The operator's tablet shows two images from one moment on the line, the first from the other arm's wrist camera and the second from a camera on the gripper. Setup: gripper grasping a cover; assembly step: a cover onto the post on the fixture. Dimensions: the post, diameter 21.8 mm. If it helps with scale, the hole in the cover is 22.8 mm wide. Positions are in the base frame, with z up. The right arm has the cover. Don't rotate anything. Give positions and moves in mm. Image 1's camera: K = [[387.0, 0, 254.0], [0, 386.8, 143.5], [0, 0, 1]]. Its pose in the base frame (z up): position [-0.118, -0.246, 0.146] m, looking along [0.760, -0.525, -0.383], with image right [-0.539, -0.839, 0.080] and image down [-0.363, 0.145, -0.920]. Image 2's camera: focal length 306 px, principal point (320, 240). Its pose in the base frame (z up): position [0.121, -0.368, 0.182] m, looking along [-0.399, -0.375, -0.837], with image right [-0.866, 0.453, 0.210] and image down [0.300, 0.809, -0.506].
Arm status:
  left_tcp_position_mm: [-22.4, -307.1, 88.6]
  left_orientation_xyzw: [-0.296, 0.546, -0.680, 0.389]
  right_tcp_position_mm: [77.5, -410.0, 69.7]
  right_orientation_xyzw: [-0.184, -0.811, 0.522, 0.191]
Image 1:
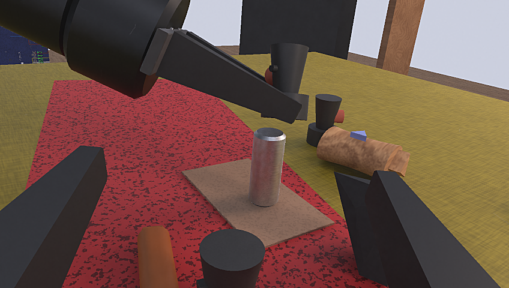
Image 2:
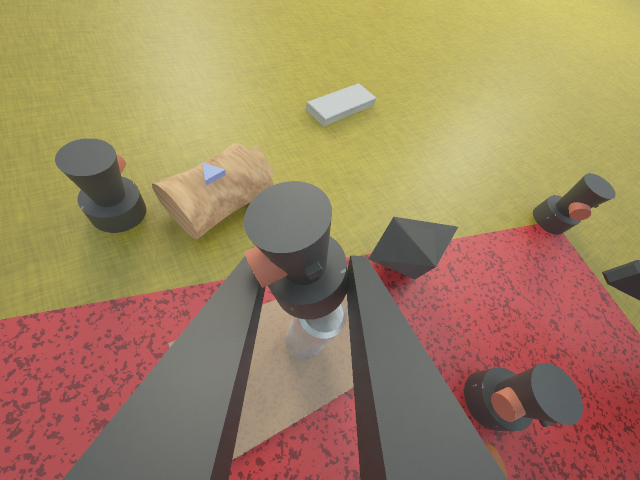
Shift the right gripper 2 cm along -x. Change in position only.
[-20.0, 0.0, 0.0]
